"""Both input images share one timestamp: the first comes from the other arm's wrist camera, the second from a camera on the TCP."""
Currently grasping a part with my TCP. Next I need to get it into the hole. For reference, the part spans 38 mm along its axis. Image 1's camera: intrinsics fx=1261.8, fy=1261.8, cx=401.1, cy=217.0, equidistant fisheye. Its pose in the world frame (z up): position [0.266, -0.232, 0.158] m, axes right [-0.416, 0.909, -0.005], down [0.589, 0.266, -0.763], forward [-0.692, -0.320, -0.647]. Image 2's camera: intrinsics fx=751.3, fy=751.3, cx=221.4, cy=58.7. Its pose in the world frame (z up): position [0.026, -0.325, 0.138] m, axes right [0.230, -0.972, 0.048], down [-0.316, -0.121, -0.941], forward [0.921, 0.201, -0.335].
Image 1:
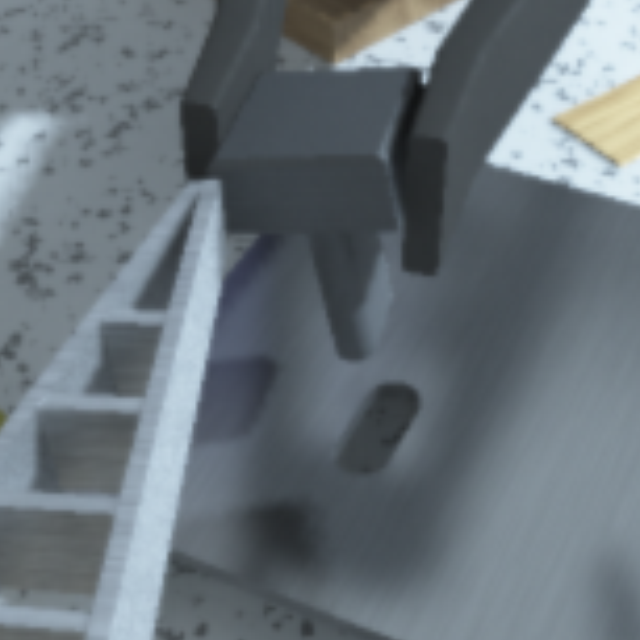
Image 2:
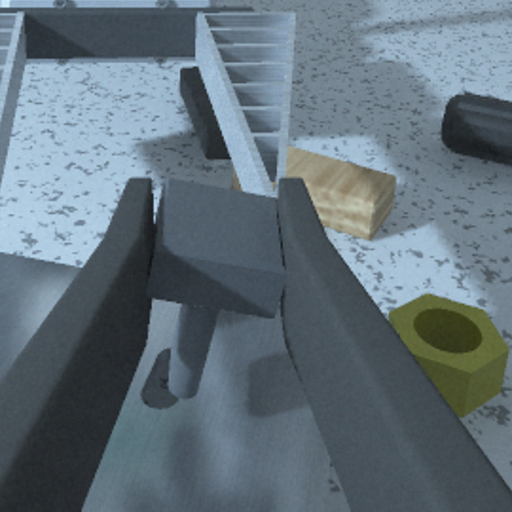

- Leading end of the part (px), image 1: (365, 326)
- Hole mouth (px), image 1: (377, 427)
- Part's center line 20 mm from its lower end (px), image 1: (340, 219)
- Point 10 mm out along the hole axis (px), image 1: (376, 382)
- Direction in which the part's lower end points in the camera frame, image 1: [0.16, 0.80, 0.57]
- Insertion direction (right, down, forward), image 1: [0.00, 0.76, 0.65]
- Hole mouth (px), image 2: (167, 376)
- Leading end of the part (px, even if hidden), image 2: (183, 368)
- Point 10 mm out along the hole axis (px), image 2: (168, 340)
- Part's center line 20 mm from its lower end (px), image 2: (203, 293)
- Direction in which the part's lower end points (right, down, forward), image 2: [-0.21, 0.90, 0.37]
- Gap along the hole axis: 11.1 mm
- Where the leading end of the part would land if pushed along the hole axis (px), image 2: (182, 410)
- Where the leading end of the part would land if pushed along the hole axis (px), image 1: (367, 376)

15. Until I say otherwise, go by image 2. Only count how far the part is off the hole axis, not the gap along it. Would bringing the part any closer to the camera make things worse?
Yes

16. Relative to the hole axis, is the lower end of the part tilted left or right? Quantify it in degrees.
9° left

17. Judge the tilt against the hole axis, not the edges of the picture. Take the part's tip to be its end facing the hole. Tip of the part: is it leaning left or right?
Left.

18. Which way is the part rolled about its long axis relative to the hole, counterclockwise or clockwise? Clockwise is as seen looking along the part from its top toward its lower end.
Counterclockwise

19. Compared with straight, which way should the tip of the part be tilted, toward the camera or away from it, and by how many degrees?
Toward the camera, 3°

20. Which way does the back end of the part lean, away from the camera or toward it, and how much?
Toward the camera, 3 degrees.
